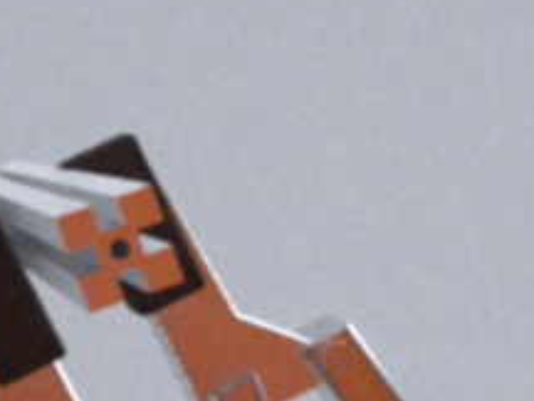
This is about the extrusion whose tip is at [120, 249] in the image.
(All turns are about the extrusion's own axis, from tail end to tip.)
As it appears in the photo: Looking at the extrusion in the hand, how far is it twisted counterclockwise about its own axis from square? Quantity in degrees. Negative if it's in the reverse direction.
-7

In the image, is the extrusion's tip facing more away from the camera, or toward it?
Toward

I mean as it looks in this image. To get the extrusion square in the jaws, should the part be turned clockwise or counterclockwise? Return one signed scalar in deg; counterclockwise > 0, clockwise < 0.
7

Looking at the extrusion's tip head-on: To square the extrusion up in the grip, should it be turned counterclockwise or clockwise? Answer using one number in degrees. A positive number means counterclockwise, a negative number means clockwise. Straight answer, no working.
7

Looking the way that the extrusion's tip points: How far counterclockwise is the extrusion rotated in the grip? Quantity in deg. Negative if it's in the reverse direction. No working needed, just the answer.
7
